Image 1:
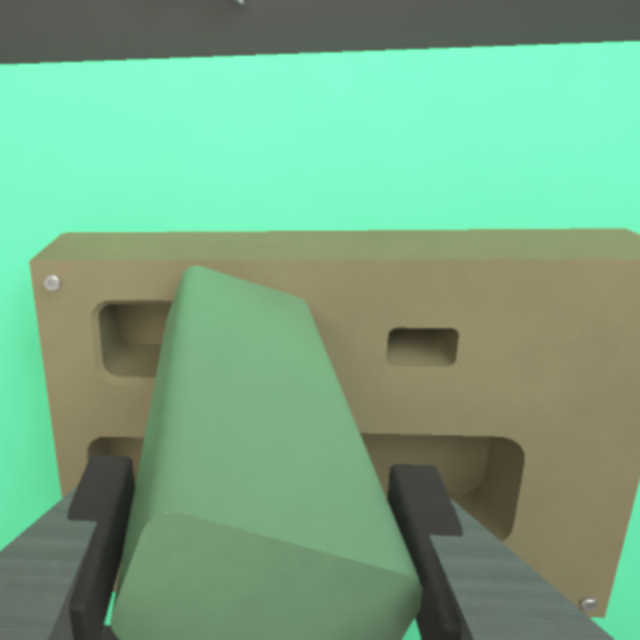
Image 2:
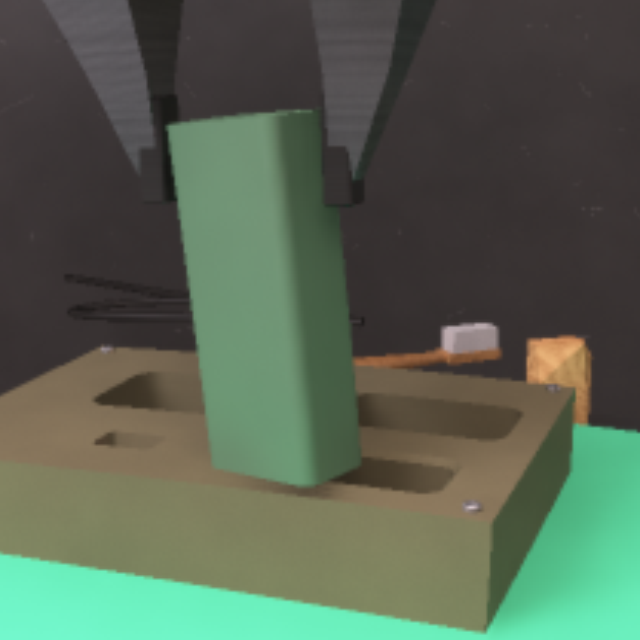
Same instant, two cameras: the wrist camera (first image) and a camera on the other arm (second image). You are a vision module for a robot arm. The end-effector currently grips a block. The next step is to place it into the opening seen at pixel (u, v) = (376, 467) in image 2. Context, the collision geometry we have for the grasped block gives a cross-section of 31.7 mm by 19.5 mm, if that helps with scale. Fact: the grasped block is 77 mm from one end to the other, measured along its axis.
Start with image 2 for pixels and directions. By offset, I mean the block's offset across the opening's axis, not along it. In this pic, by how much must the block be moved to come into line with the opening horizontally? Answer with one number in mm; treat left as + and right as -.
-20.2 mm
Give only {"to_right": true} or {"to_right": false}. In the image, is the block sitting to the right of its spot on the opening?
{"to_right": false}
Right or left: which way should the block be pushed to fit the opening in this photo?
It should be pushed to the right.
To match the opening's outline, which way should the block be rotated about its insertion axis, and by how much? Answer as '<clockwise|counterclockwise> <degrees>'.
counterclockwise 20
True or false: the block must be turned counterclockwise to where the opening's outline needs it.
True
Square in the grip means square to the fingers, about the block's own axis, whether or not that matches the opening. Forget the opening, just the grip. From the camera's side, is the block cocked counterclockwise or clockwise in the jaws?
clockwise
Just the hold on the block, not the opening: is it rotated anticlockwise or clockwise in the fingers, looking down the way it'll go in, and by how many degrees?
Clockwise, 20°
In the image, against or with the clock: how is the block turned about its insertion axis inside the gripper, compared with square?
with the clock
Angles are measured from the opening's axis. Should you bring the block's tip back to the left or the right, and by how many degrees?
The left, 4°
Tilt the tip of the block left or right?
Left
